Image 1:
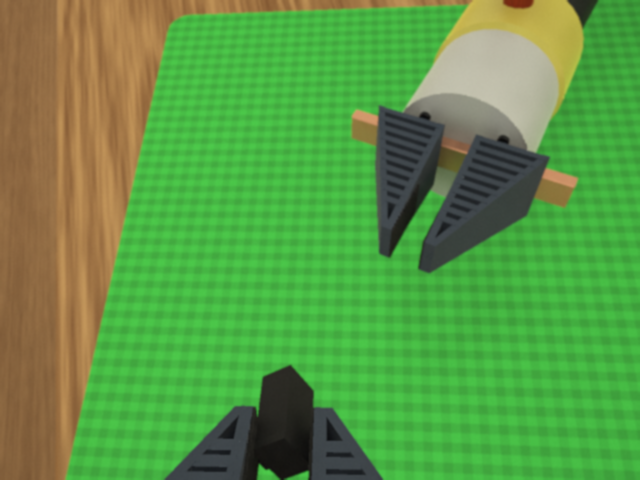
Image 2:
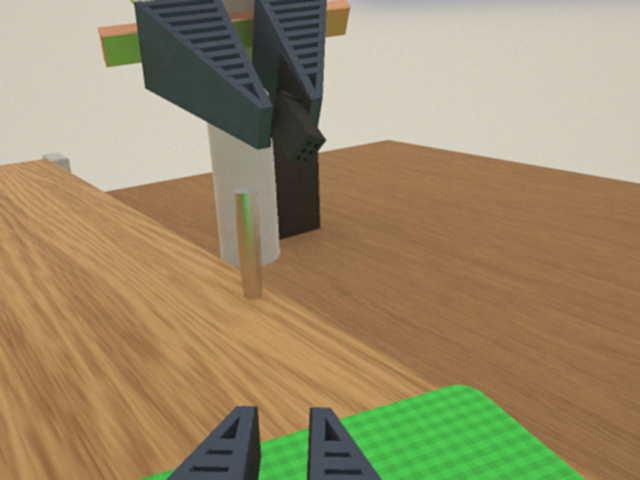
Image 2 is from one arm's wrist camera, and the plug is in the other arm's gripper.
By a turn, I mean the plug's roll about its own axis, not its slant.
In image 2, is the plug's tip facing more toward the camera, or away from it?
Toward

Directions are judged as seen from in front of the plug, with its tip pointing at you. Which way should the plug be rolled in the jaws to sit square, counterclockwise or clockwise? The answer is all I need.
Counterclockwise
